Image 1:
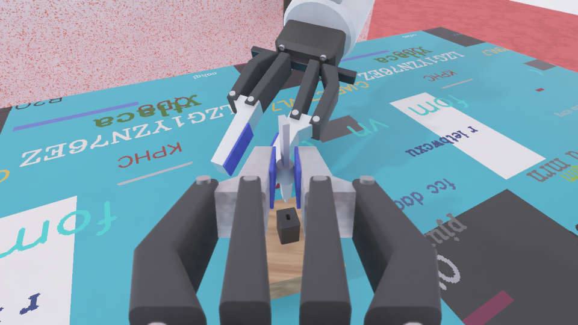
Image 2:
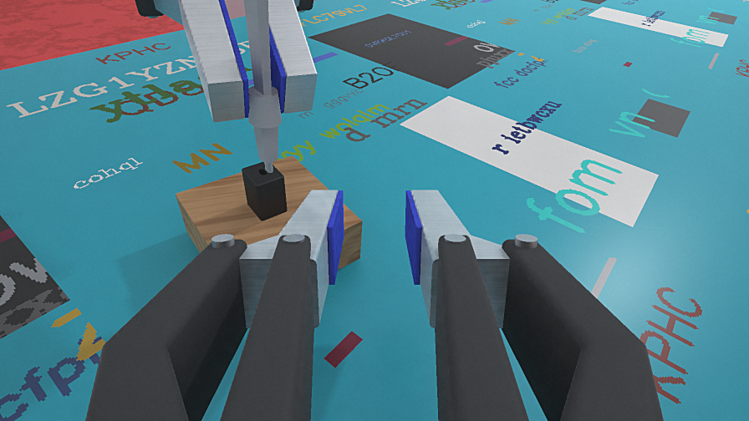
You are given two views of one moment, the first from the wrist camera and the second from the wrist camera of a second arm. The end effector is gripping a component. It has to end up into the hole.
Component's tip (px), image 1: (286, 201)
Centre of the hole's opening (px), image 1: (288, 217)
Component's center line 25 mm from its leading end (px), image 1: (285, 169)
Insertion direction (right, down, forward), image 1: [-0.01, 0.75, 0.67]
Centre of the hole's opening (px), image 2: (262, 172)
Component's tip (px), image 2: (269, 170)
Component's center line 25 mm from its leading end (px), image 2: (263, 102)
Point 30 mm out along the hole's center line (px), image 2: (252, 94)
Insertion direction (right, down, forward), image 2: [-0.06, 0.76, 0.64]
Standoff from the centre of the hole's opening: 5.3 mm
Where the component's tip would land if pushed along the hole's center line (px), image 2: (270, 182)
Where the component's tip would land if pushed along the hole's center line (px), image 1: (286, 206)
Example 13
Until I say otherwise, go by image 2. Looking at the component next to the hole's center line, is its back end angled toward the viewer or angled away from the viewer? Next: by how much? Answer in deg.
0.6° away
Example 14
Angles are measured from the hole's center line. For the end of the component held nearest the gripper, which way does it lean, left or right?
right
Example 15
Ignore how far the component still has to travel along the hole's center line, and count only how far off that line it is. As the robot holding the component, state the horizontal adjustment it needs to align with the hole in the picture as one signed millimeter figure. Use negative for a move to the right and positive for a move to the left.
+2.3 mm
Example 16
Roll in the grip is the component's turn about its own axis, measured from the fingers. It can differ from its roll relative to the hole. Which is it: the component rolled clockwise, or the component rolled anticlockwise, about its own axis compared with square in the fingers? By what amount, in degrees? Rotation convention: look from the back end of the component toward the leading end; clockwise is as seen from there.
Unclear from this view: probably between 13.0° clockwise and 29.0° anticlockwise. I'd look again from closer, or from another side.
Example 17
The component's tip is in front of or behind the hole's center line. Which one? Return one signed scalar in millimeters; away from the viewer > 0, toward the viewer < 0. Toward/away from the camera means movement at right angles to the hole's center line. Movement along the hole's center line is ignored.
-7.0
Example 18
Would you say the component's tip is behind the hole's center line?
No
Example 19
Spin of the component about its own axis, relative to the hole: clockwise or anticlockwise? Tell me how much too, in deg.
Unclear from this view: probably between 34.0° clockwise and 8.0° anticlockwise. I'd look again from closer, or from another side.
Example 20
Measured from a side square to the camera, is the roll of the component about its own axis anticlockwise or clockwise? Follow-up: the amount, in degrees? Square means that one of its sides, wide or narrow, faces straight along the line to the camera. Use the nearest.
Can't tell exactly from this view: probably between 20.0° anticlockwise and 61.0° anticlockwise. A closer look or another angle would help.
